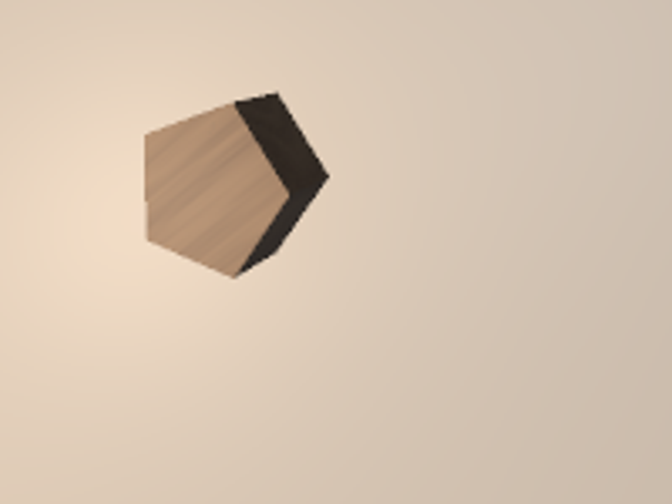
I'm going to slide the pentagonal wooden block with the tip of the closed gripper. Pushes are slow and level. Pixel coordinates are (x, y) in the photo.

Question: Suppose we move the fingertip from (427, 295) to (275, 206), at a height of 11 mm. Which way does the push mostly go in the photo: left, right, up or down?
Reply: left

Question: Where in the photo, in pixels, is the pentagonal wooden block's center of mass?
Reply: (230, 181)

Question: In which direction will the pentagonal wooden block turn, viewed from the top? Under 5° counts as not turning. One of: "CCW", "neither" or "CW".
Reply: neither
